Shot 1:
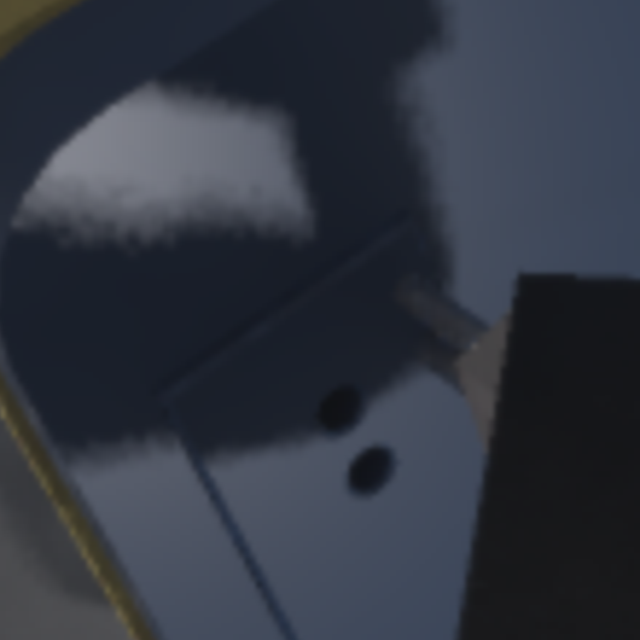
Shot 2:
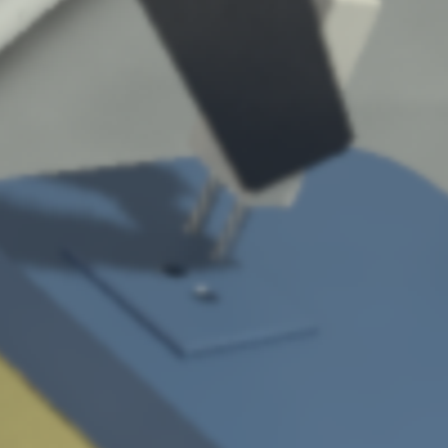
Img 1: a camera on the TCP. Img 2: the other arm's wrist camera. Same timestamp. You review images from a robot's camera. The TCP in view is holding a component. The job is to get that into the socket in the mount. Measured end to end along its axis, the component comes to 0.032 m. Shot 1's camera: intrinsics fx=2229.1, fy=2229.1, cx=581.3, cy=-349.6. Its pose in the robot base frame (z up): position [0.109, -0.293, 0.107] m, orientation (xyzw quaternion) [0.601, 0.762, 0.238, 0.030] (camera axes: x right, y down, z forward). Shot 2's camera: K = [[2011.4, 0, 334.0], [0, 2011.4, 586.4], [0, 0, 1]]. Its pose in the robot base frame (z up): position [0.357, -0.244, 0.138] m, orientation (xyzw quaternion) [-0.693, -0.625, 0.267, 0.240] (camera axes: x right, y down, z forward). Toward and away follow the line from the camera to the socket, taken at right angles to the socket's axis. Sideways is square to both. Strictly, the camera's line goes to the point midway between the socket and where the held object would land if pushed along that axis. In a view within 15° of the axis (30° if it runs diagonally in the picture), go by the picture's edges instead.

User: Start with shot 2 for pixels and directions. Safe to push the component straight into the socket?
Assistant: No. Swing the component's rear end 11° left, pivoting on its tip. Shift the component 1.0 mm left and 8.1 mm towards the camera. Then slide it straight in.
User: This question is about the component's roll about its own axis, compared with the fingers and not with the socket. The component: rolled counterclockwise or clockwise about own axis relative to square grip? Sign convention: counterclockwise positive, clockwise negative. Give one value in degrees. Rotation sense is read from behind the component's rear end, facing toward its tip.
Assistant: 21
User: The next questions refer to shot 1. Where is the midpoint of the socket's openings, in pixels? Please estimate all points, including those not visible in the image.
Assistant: x=357, y=441
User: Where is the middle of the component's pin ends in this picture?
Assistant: x=417, y=317
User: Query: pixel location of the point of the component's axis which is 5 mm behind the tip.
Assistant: x=474, y=360
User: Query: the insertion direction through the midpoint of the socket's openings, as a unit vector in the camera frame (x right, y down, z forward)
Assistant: [-0.55, -0.24, 0.80]
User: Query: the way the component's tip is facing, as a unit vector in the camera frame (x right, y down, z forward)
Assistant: [-0.69, -0.28, 0.67]
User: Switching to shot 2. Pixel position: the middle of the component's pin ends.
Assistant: x=208, y=244
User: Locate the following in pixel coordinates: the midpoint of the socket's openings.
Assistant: x=190, y=282
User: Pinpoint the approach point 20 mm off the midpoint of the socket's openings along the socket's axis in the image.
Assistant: x=226, y=97
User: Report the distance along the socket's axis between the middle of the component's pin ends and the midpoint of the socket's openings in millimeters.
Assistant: 0.7 mm
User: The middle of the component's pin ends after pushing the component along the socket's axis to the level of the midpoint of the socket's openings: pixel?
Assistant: x=206, y=250
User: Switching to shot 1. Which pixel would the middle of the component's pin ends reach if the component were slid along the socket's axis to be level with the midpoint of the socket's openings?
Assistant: x=412, y=312
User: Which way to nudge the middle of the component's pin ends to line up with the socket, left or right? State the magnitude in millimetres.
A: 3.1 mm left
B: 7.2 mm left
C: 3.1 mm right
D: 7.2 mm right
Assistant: B
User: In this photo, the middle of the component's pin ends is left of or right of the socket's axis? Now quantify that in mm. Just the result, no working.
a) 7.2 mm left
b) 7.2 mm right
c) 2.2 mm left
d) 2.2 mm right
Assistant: b
